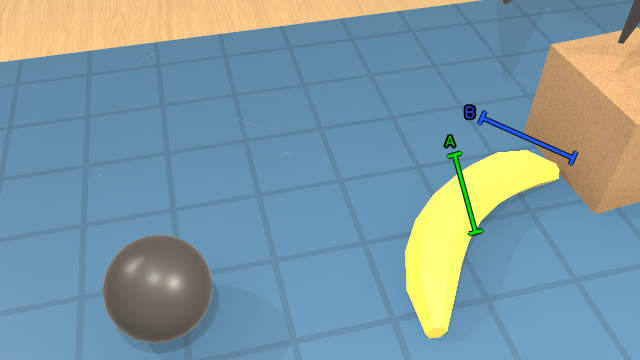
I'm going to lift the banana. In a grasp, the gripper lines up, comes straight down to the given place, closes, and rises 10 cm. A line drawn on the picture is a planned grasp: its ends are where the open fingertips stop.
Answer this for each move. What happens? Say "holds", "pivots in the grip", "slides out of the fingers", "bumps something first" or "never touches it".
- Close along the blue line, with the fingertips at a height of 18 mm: bumps something first
